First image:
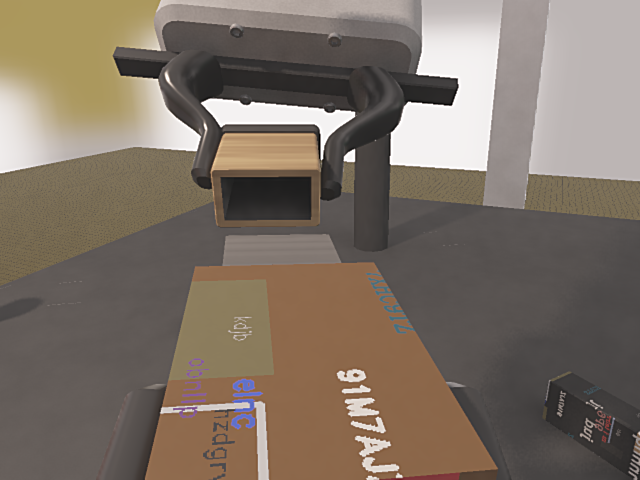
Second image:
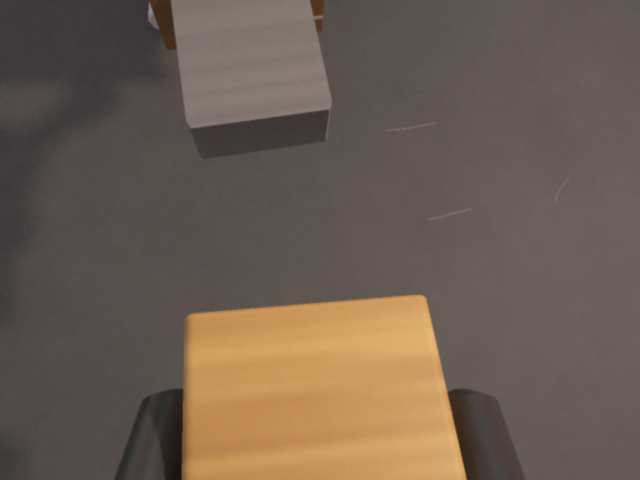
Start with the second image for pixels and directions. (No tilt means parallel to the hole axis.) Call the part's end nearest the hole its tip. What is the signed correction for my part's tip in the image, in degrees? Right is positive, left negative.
-5°
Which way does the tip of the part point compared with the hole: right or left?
Right
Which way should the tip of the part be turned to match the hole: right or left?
Left
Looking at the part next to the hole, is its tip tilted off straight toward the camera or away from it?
Its tip is tilted off away from the camera.
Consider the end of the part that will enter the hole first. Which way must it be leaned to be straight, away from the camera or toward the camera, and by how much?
Toward the camera, 12°
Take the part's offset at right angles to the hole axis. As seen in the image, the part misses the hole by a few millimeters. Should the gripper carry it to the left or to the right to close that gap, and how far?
To the right, 4 mm
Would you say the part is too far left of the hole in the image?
Yes
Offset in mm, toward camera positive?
2 mm
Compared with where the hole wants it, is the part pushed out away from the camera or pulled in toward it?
Pulled in
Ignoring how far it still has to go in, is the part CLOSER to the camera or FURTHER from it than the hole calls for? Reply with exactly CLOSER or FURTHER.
CLOSER
